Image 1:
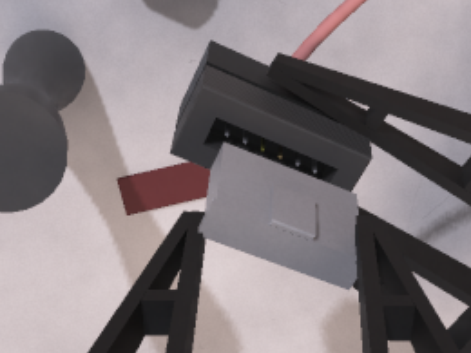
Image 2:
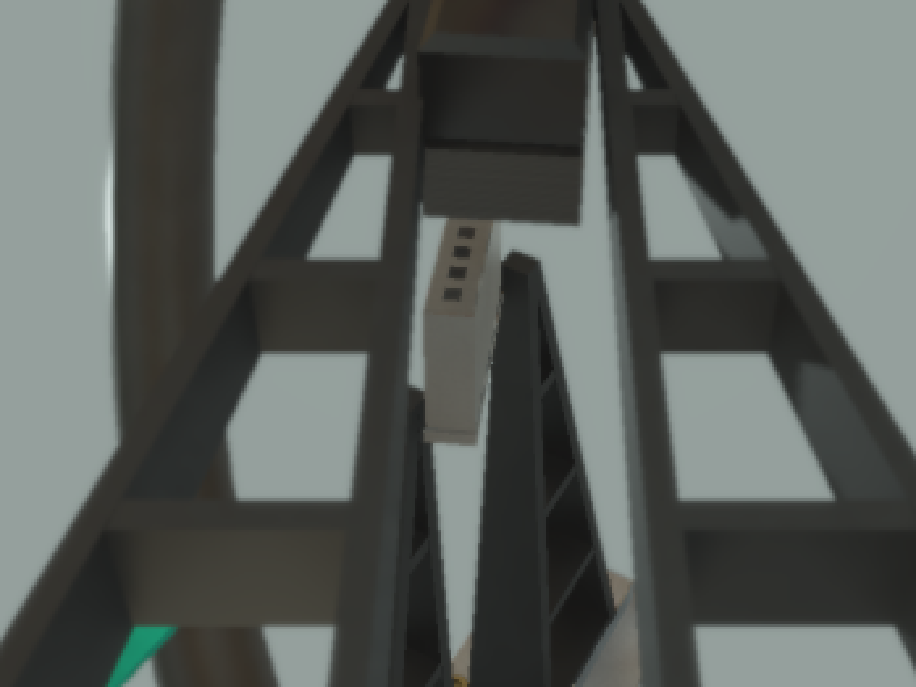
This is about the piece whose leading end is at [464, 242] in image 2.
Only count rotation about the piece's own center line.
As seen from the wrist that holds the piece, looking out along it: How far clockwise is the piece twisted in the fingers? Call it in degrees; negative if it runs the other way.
23
